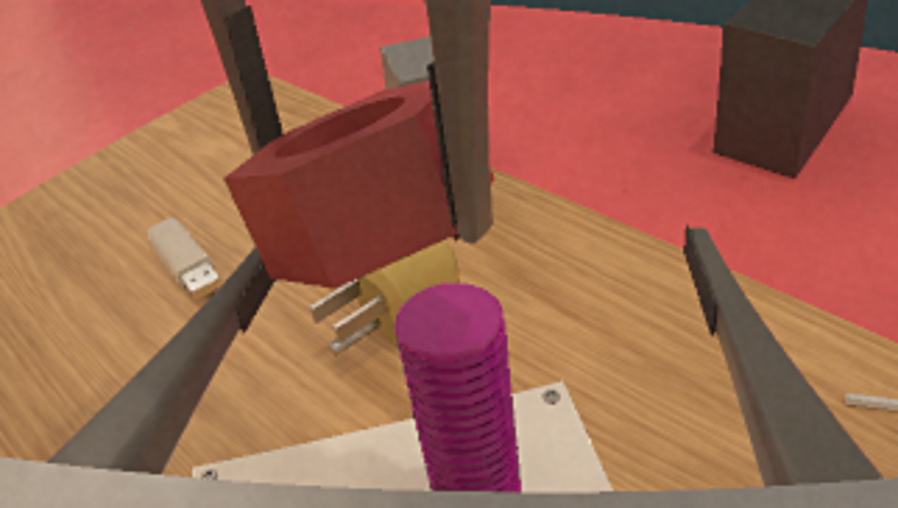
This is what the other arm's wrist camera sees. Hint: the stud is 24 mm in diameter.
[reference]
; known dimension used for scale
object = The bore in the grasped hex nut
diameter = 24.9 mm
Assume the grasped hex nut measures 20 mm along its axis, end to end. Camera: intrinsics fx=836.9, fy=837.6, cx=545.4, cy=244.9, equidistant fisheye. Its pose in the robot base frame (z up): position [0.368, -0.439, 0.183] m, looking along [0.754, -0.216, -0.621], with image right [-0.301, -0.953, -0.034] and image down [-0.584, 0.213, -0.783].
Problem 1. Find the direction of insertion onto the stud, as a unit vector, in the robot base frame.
[0.00, 0.00, -1.00]

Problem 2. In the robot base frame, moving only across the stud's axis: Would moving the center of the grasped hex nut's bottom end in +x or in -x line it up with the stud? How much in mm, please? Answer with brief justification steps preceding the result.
Move right ≈ 9.6 mm, along [-0.08, -1.00, 0.00]
Move away from the camera ≈ 7.6 mm, along [1.00, -0.08, 0.00]
x: 9.6 × -0.08 + 7.6 × 1.0 = 6.8 mm
Answer: +x, 6.8 mm

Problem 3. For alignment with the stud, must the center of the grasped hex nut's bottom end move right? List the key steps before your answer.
Leading end at (383, 229), stud at (448, 316)
Gap along the axis ≈ 30.5 mm
Pushed straight on, it lands at (407, 349)
Its miss has a component of 46.4 px left
Scale that way ≈ 4.83 px/mm
Offset = 46.4 / 4.83 = 9.6 mm
Answer: Yes

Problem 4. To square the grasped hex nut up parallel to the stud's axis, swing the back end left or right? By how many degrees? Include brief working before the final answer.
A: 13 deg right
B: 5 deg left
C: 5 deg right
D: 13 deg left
Leading end at (383, 229)
20 mm back along its center line: (340, 128)
If it were straight, that would be at (366, 133)
The difference has a component of 26.6 px left
At about 5.87 px/mm, that's 26.6 / 5.87 = 4.5 mm
Its back end leans asin(4.5 / 20) = 13° that way, so its leading end points right
Answer: A

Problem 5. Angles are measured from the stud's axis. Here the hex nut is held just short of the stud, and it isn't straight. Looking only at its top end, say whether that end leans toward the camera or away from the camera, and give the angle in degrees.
Away from the camera, 18°

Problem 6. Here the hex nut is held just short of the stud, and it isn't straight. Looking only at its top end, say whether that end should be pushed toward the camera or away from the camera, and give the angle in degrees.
Toward the camera, 18°

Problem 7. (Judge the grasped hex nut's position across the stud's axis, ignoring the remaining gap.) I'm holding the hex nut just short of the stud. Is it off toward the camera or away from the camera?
It's off toward the camera.

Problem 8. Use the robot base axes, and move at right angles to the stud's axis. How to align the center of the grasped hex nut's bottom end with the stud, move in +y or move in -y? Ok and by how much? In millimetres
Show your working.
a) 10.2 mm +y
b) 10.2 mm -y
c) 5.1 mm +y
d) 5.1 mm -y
Move right ≈ 9.6 mm, along [-0.08, -1.00, 0.00]
Move away from the camera ≈ 7.6 mm, along [1.00, -0.08, 0.00]
y: 9.6 × -1.0 + 7.6 × -0.08 = -10.2 mm
Answer: b
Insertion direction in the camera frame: [0.03, 0.78, 0.62]
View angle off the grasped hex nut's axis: 73 deg
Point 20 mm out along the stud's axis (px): (437, 241)
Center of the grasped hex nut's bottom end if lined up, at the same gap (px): (431, 197)
